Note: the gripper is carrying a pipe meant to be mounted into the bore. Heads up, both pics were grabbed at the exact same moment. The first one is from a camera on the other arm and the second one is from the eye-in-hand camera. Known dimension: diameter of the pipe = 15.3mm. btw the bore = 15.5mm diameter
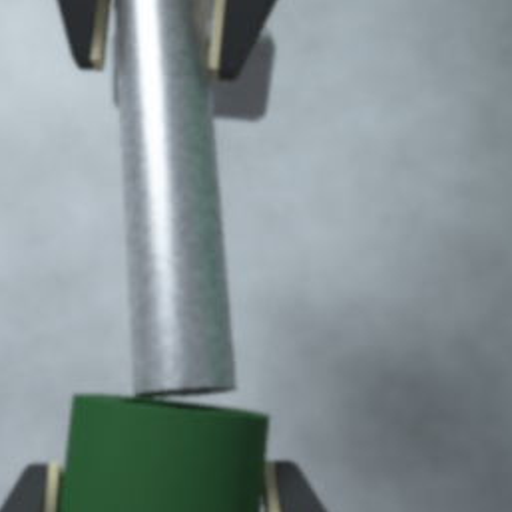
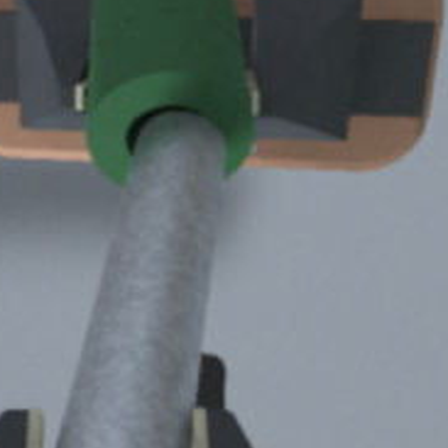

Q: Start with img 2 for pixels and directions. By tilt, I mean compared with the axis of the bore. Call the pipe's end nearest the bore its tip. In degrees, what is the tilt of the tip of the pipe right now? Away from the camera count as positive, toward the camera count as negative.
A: +7.2°

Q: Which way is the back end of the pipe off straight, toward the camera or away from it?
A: Toward the camera, by 7.2°.

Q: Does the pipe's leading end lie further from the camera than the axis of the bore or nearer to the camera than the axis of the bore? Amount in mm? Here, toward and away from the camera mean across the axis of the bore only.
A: further, 1 mm

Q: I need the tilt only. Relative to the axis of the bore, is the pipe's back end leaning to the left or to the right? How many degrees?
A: left, 9.3°

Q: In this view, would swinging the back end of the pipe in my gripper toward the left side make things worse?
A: Yes

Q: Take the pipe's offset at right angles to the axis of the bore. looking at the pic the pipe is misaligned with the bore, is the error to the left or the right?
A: to the right

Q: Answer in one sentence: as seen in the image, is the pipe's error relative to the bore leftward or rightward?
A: Its error is rightward.

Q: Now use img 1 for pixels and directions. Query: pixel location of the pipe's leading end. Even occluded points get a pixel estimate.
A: (185, 392)

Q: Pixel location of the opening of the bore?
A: (171, 404)

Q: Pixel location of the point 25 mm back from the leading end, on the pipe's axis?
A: (174, 232)

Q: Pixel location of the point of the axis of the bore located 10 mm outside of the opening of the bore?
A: (178, 337)

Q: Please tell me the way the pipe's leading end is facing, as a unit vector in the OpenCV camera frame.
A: [0.06, 0.98, -0.20]

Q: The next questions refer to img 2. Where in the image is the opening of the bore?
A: (170, 139)

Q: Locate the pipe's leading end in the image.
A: (181, 149)

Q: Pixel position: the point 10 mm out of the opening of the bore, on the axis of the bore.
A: (172, 181)

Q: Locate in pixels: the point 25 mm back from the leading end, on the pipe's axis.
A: (161, 251)

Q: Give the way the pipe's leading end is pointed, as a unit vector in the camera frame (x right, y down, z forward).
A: [0.16, -0.69, 0.71]

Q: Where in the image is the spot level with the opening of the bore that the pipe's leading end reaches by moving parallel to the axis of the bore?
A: (181, 140)

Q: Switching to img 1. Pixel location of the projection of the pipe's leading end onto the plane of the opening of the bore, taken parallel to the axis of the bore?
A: (183, 406)

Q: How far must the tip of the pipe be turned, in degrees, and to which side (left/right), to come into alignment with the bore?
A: 9.8 degrees, left

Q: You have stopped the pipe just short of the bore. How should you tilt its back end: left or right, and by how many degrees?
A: Right, 9.8°
